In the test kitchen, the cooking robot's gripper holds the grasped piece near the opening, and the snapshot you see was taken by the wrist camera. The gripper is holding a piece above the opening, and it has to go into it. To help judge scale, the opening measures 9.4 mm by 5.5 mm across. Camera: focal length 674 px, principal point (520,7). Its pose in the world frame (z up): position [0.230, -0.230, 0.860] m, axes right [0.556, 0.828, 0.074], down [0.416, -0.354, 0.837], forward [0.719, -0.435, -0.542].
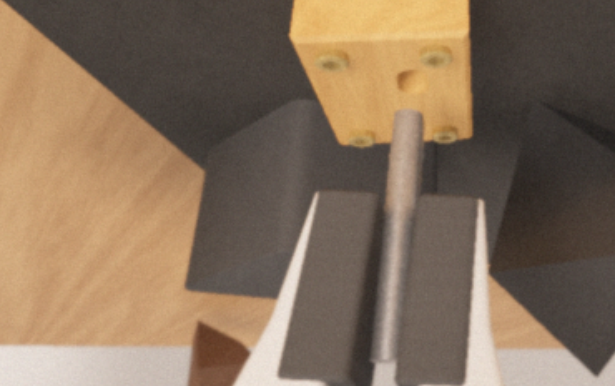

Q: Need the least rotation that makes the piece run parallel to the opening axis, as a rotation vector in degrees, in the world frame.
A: [-4, 1, 0]
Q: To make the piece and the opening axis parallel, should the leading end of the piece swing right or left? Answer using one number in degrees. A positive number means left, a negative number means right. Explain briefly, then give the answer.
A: Leading end at (409,119)
30 mm back along its center line: (392,326)
If it were straight, that would be at (406,325)
The difference has a component of 14.2 px left
At about 7.49 px/mm, that's 14.2 / 7.49 = 1.9 mm
Its tail end leans asin(1.9 / 30) = 4° that way, so its leading end points right
=> 4
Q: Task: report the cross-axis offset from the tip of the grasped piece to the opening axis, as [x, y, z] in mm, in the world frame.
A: [5.6, -4.4, 0.0]
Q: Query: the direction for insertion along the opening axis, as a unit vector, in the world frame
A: [0.00, 0.00, -1.00]
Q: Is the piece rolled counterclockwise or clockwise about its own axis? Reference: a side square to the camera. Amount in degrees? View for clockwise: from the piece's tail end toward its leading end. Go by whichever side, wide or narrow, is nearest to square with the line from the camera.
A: 7 deg counterclockwise
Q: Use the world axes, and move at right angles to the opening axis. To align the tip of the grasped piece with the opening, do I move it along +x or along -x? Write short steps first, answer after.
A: Move right ≈ 0.5 mm, along [0.67, 0.74, 0.00]
Move farther from the camera ≈ 7.1 mm, along [0.74, -0.67, 0.00]
x: 0.5 × 0.67 + 7.1 × 0.74 = 5.6 mm
=> +x
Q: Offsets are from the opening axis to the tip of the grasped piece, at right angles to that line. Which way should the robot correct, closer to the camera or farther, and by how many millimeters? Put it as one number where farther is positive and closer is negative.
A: +7.1 mm
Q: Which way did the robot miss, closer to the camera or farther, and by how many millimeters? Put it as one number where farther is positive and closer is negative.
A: -7.1 mm
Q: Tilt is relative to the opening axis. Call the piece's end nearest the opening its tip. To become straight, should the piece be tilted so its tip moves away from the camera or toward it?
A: It should be tilted so its tip moves away from the camera.
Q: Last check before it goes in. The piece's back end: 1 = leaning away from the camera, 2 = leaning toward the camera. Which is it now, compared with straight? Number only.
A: 1
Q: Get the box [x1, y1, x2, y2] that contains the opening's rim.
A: [396, 70, 429, 94]
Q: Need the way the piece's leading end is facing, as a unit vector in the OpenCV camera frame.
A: [-0.01, -0.85, 0.52]
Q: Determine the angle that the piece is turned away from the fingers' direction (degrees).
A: 8
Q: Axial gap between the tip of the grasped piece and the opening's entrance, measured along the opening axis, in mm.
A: 10.1 mm
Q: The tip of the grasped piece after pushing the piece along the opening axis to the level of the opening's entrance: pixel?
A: (410,63)
